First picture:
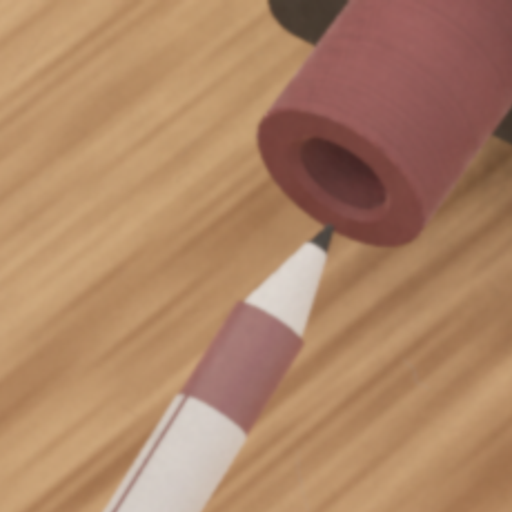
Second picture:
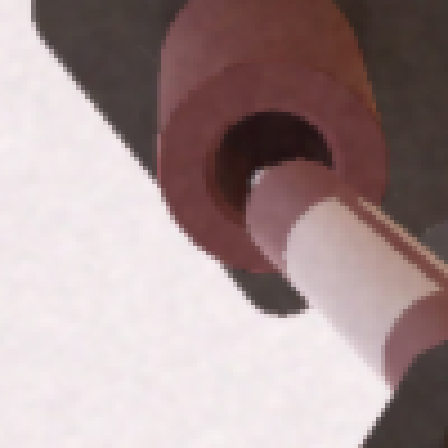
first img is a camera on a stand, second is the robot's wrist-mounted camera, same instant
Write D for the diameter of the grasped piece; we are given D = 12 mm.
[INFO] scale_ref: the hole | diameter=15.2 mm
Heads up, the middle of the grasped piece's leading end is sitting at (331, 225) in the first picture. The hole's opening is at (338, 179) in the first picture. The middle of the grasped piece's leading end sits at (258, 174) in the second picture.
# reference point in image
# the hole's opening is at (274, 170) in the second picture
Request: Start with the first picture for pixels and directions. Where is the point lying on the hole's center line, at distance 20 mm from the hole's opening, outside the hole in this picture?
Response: (268, 275)

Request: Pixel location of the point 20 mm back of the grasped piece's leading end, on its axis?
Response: (261, 337)

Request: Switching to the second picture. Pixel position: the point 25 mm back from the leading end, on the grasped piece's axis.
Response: (316, 229)

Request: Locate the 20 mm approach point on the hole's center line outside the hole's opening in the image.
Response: (281, 235)

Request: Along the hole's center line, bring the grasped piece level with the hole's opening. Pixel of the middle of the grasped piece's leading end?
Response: (256, 151)

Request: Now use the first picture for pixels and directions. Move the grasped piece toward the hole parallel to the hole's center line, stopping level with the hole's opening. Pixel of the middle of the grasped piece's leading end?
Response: (358, 188)

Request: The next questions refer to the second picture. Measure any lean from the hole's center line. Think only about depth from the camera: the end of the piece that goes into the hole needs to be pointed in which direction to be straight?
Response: Toward the camera

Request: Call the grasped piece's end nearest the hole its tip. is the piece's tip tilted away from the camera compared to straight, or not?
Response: yes

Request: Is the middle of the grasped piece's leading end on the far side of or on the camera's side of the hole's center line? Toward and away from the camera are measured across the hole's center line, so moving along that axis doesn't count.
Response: Camera's side

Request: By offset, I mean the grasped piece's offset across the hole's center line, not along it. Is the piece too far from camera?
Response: No

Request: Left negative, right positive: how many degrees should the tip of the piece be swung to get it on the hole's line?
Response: 13.1°

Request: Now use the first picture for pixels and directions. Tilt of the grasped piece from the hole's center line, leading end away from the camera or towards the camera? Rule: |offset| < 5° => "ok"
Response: Towards

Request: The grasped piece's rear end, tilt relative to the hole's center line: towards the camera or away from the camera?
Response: Away
